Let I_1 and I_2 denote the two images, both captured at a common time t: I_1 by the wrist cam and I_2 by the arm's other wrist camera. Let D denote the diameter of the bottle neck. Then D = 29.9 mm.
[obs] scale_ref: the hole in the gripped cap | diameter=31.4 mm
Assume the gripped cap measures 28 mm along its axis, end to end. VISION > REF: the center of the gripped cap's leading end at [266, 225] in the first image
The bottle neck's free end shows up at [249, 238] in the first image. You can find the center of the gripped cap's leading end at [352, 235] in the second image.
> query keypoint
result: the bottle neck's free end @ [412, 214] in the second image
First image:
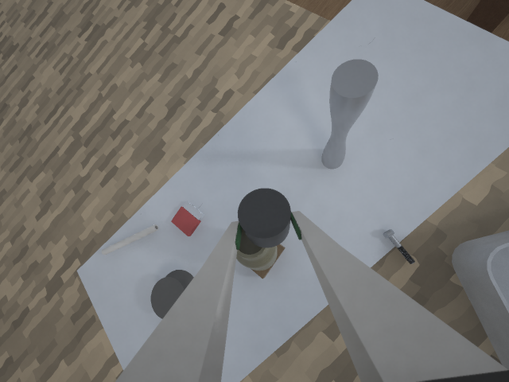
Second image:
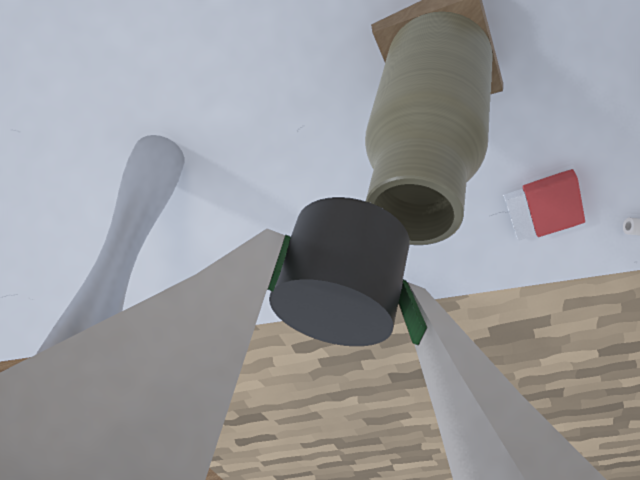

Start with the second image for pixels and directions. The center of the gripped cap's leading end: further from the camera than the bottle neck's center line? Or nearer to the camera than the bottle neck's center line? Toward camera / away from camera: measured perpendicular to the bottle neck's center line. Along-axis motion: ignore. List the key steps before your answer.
The second image: leading end at [352, 235], bottle neck at [412, 214]
The first image: leading end at [266, 225], bottle neck at [249, 238]
Let g be the gap along the axis, d the offset away from the second image's camera, and s the offset to the right in the second image
s ≈ -16.3 mm
In the second image it looks 9.0 mm out along the axis: 0.72 g + 0.7 d + 0.05 s = 9.0
In the first image it looks 0.3 mm out along the axis: 0.22 g + 0.95 d + 0.25 s = 0.3
Solving: g = 11.8 mm, d = 1.9 mm
Answer: Further
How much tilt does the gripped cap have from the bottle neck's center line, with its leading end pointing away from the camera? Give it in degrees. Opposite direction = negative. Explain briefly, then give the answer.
Leading end at [352, 235]
20 mm back along its center line: [336, 292]
If it were straight, that would be at [338, 289]
The difference has a component of 2.9 px further from the camera
At about 2.07 px/mm, that's 2.9 / 2.07 = 1.4 mm
Its back end leans asin(1.4 / 20) = 4° that way, so its leading end points nearer to the camera
Answer: -4
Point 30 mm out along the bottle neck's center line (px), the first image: [243, 230]
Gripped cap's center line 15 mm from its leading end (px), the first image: [265, 218]
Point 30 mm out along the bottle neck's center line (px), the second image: [399, 293]
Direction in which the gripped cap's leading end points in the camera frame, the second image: [0.25, -0.79, 0.56]
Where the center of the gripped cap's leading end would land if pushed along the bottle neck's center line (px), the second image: [359, 207]
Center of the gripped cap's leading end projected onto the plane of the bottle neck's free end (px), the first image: [267, 228]
